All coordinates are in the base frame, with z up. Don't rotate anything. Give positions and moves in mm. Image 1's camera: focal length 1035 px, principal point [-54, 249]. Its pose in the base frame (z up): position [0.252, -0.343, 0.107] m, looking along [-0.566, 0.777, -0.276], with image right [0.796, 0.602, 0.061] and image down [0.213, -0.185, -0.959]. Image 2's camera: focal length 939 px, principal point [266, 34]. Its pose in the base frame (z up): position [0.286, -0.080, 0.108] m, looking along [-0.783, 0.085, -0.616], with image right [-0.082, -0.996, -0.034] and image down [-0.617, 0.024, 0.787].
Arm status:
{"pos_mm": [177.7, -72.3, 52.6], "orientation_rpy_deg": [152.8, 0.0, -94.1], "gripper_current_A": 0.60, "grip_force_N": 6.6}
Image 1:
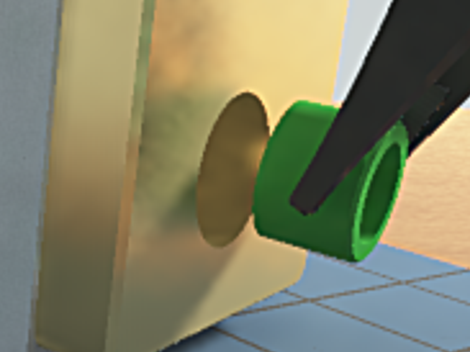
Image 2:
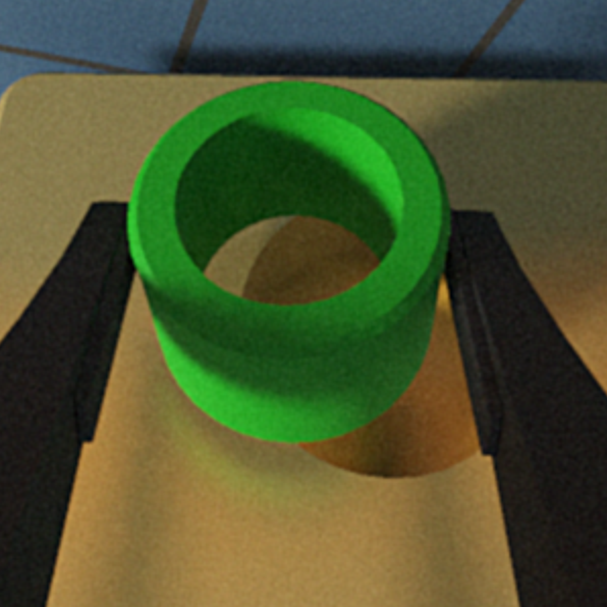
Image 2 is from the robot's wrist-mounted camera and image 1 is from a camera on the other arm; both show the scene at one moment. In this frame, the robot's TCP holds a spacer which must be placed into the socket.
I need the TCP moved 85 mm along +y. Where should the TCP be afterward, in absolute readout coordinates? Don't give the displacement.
[177.7, 12.7, 52.6]
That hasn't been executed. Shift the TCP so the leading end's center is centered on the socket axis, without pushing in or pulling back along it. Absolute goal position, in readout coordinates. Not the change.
[176.9, -84.9, 52.2]
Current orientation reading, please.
[152.8, 0.0, -94.1]
